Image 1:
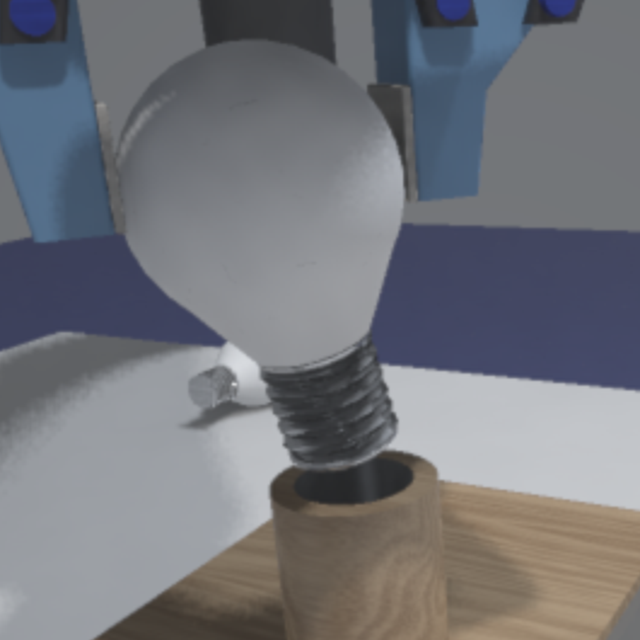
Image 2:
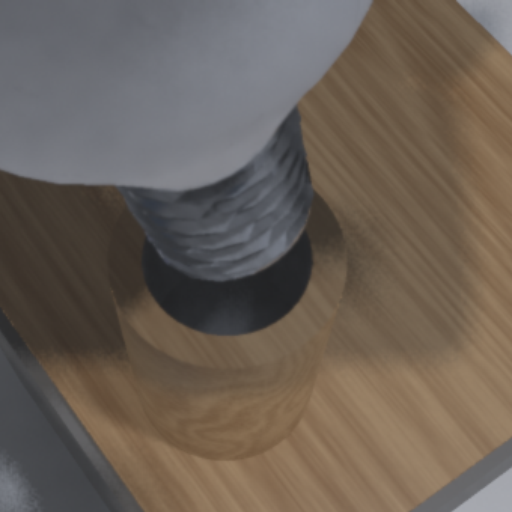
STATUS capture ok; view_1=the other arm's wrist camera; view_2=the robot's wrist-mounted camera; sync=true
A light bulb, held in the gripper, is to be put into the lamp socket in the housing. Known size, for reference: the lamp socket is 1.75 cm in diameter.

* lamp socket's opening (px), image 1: (354, 480)
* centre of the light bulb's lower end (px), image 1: (344, 442)
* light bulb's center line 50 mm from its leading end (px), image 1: (233, 99)
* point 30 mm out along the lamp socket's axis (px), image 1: (335, 275)
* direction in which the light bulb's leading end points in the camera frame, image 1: [0.22, 0.87, 0.45]
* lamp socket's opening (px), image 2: (227, 257)
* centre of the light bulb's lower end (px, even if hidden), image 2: (228, 205)
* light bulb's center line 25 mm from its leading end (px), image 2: (153, 14)
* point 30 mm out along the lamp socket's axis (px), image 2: (232, 26)
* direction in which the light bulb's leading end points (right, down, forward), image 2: [0.23, 0.25, 0.94]
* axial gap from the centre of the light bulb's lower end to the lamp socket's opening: 4.8 mm
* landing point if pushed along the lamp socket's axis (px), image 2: (228, 232)
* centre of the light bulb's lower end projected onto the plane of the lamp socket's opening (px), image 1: (347, 473)

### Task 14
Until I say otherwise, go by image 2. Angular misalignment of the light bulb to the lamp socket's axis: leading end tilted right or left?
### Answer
right

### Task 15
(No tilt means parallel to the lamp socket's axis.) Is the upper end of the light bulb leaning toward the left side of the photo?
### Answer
Yes

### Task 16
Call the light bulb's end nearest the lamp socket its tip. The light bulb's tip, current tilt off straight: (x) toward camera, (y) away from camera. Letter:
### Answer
y

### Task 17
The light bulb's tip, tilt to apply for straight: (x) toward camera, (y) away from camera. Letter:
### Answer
x

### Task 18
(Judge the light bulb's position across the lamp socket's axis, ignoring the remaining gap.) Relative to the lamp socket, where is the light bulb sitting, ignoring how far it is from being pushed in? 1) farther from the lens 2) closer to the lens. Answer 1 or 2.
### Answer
1

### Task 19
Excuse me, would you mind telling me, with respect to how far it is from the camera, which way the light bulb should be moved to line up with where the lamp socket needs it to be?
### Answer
Nearer the camera

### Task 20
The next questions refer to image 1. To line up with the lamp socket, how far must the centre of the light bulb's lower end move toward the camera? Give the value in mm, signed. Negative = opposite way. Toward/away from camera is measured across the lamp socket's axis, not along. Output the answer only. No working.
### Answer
2.8
